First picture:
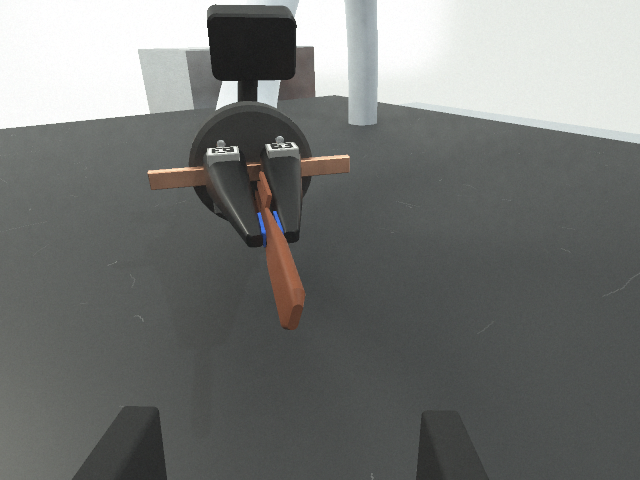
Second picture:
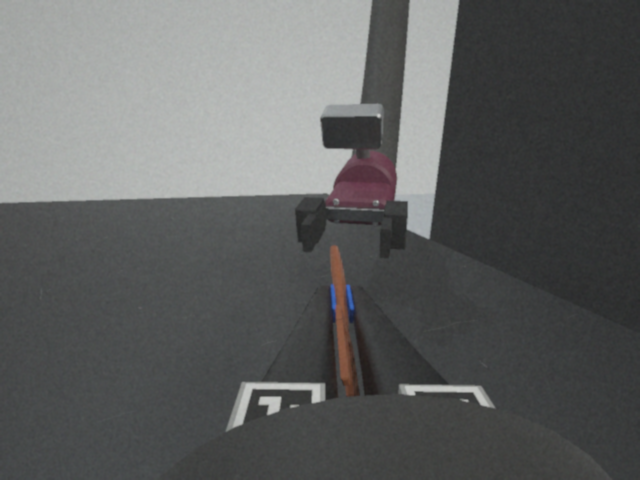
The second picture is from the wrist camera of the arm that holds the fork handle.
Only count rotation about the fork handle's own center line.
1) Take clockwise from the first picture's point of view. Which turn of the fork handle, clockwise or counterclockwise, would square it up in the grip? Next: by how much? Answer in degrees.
counterclockwise, 16.7 degrees
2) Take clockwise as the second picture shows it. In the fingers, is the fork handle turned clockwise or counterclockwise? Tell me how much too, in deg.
counterclockwise, 16.7 degrees
